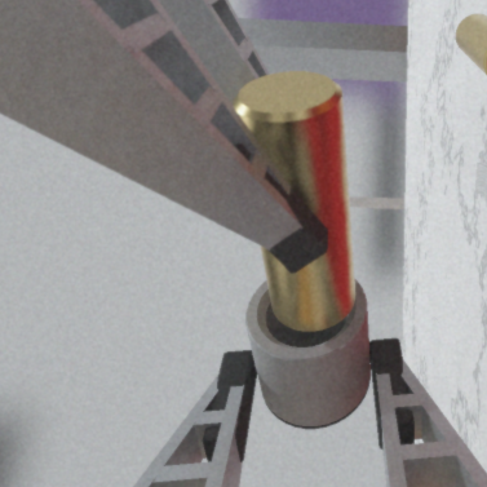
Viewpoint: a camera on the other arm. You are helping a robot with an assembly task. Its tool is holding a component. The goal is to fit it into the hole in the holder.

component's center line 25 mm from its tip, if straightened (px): [304, 225]
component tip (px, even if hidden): [314, 299]
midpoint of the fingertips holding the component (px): [312, 211]
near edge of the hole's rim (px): [310, 341]
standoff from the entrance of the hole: 0.0024 m
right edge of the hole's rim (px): [347, 299]
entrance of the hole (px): [306, 306]
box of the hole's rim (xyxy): [264, 275, 348, 342]
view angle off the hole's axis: 42°
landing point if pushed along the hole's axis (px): [314, 306]
